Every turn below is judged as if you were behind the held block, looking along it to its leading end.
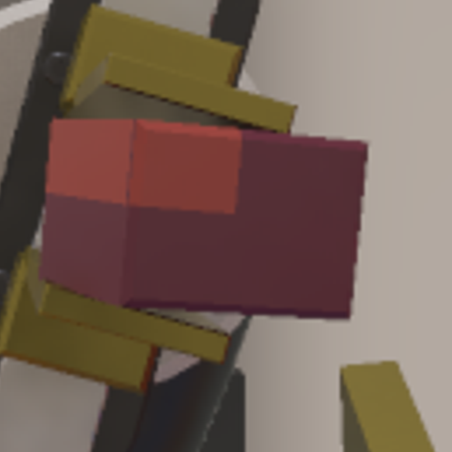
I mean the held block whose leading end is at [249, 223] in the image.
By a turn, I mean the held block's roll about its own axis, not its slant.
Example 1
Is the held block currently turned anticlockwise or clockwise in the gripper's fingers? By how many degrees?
Clockwise, 11°
